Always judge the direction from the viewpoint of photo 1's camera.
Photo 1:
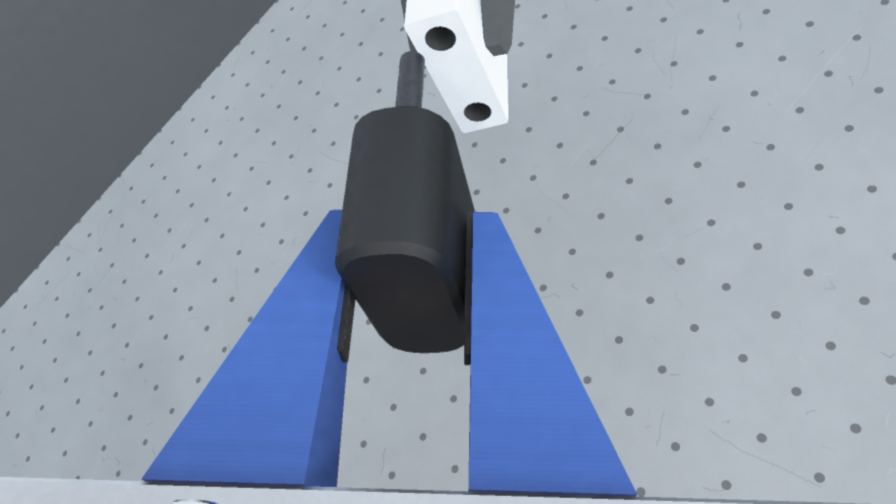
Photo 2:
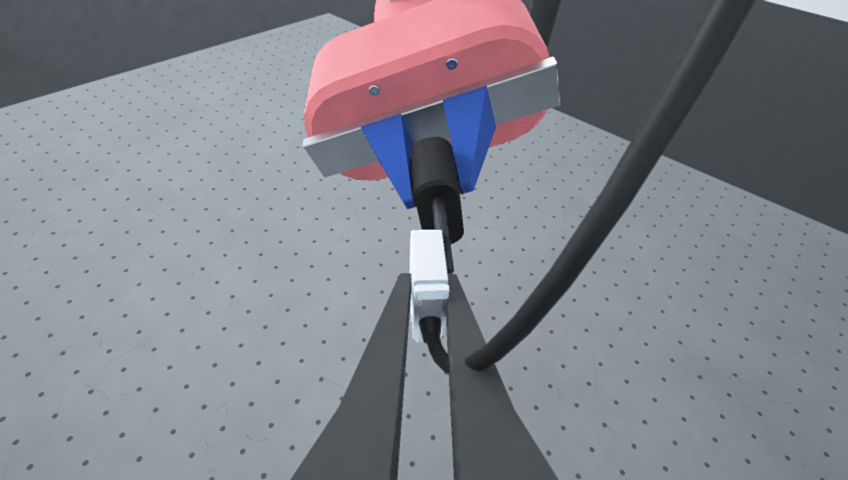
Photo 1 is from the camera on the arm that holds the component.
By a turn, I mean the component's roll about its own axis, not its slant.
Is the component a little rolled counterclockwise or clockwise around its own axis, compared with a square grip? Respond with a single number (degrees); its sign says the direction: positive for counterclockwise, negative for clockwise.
+10
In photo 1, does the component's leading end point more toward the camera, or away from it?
Away
